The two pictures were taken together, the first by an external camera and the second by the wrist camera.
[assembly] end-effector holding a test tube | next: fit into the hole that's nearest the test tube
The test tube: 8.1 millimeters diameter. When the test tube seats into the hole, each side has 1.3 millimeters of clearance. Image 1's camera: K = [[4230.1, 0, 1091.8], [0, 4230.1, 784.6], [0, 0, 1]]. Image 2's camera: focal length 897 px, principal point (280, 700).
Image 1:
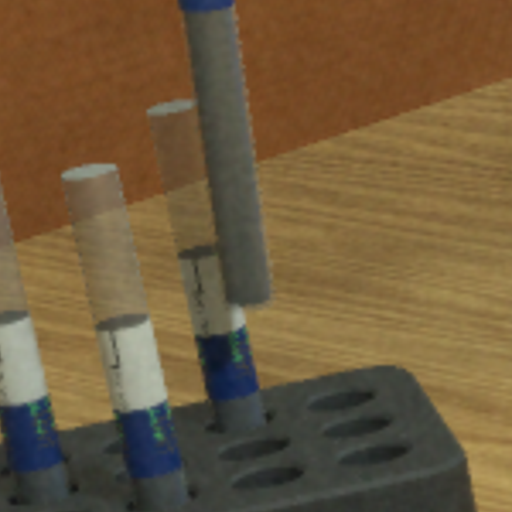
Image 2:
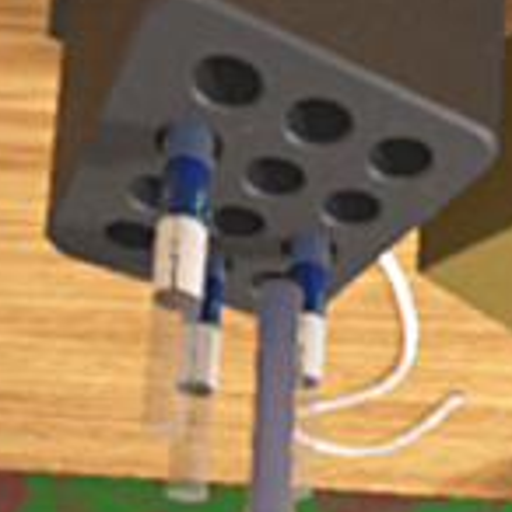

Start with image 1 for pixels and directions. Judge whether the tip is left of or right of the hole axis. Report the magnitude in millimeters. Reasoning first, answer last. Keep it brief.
Tip at (249, 305), hole at (252, 447)
Gap along the axis ≈ 22.2 mm
Pushed straight in, it lands at (278, 443)
Its miss has a component of 25.2 px right
Scale that way ≈ 6.61 px/mm
Offset = 25.2 / 6.61 = 3.8 mm
Answer: right, 3.8 mm

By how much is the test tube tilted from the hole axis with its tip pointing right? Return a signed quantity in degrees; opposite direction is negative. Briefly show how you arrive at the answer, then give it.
Tip at (249, 305)
30 mm back along its center line: (221, 111)
If it were straight, that would be at (209, 112)
The difference has a component of 12.7 px right
At about 6.82 px/mm, that's 12.7 / 6.82 = 1.9 mm
Its back end leans asin(1.9 / 30) = 4° that way, so its tip points left
Answer: -4
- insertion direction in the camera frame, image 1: [0.12, 0.91, 0.39]
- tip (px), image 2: (279, 290)
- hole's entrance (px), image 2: (273, 179)
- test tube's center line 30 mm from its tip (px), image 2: (272, 455)
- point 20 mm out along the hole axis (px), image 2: (265, 286)
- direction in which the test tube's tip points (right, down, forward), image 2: [0.04, -0.99, 0.12]
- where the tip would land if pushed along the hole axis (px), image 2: (288, 169)

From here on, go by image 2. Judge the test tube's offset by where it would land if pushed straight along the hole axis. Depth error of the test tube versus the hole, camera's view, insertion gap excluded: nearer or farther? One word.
nearer

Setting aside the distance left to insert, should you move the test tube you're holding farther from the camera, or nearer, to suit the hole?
Farther
